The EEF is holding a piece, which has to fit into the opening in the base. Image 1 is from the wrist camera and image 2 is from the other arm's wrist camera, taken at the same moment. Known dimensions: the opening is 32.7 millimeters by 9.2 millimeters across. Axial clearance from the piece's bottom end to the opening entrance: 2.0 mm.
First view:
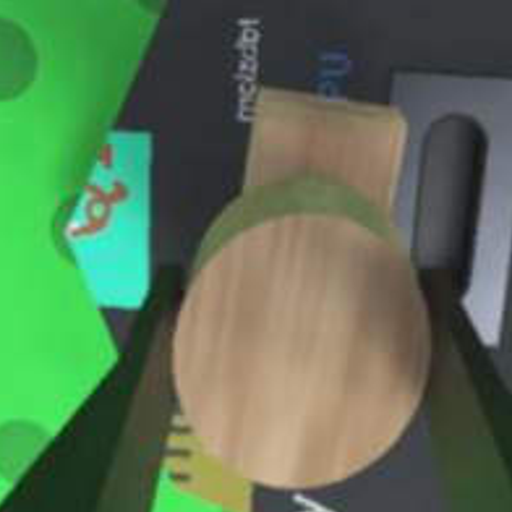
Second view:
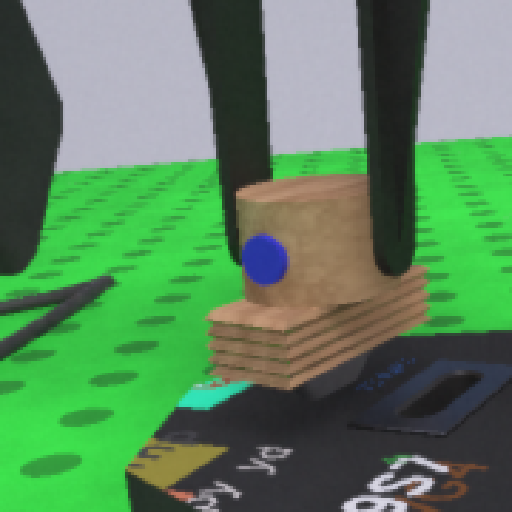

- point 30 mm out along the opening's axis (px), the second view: (431, 268)
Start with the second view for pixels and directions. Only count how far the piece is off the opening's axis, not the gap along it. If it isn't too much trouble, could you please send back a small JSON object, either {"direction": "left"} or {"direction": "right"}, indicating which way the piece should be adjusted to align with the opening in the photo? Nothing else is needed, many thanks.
{"direction": "right"}
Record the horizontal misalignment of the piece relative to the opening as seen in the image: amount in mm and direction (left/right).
25.9 mm left
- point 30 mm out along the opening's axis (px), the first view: (465, 265)
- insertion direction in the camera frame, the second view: [0.07, 0.97, 0.23]
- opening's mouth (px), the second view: (440, 392)
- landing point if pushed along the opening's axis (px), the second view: (331, 395)
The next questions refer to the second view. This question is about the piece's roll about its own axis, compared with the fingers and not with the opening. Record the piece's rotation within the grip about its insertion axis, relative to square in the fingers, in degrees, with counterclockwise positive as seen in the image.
-8.3°
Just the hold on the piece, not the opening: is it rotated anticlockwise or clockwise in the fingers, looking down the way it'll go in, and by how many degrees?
Clockwise, 8.3°
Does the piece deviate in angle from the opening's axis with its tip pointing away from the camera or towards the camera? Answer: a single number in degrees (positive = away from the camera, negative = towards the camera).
1.1
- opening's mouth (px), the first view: (447, 214)
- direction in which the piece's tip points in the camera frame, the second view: [0.04, 0.97, 0.24]
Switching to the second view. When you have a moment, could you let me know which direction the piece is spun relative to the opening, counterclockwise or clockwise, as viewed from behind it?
Clockwise
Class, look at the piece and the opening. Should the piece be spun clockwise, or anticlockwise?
anticlockwise
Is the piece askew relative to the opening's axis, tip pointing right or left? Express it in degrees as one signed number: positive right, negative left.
-1.7
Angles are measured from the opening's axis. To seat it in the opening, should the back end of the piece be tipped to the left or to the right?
left
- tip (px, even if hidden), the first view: (298, 254)
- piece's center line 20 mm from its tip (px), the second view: (325, 306)
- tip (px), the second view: (330, 387)
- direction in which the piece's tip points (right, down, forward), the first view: [0.02, -0.36, 0.93]
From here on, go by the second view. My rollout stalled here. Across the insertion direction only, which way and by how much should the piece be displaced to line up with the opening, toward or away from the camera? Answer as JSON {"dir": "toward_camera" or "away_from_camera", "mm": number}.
{"dir": "toward_camera", "mm": 5.0}
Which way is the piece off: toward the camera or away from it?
Away from the camera, 5.0 mm.
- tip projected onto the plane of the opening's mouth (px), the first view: (299, 251)
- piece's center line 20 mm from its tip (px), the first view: (299, 290)
